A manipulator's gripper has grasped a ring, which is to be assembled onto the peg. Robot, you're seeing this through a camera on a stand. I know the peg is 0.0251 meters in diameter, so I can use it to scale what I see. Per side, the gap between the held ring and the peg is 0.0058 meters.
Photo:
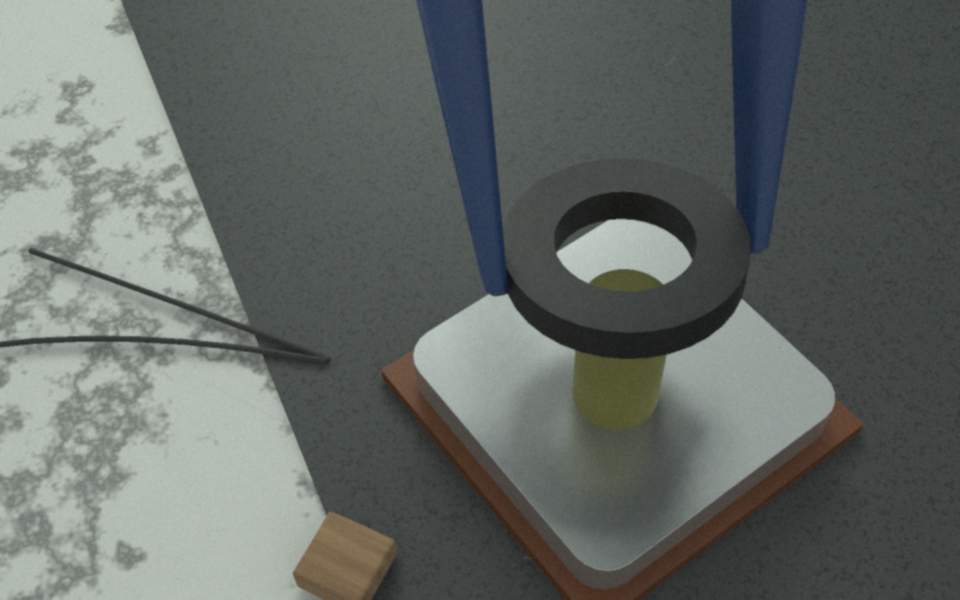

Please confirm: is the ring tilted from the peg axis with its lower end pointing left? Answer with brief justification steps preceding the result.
Lower end at (623, 267)
10 mm back along its center line: (624, 240)
If it were straight, that would be at (626, 244)
The difference has a component of 1.9 px left
At about 3.91 px/mm, that's 1.9 / 3.91 = 0.5 mm
Its back end leans asin(0.5 / 10) = 3° that way, so its lower end points right
Answer: no
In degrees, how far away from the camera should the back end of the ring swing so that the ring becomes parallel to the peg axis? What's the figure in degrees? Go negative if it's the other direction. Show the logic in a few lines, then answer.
Lower end at (623, 267)
10 mm back along its center line: (624, 240)
If it were straight, that would be at (626, 244)
The difference has a component of 3.8 px farther from the camera
At about 3.05 px/mm, that's 3.8 / 3.05 = 1.2 mm
Its back end leans asin(1.2 / 10) = 7° that way, so its lower end points closer to the camera
Answer: -7
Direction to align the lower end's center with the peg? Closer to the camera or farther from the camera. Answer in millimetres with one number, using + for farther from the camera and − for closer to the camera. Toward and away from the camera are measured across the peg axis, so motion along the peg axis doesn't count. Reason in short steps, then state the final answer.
Lower end at (623, 267), peg at (626, 307)
Gap along the axis ≈ 4.3 mm
Pushed straight on, it lands at (622, 277)
Its miss has a component of 29.2 px farther from the camera
Scale that way ≈ 3.06 px/mm
Offset = 29.2 / 3.06 = 9.5 mm
Answer: -9.5
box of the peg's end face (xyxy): [579, 268, 674, 347]
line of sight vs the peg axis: 35°
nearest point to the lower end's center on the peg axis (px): (628, 297)
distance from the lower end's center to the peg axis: 9.8 mm
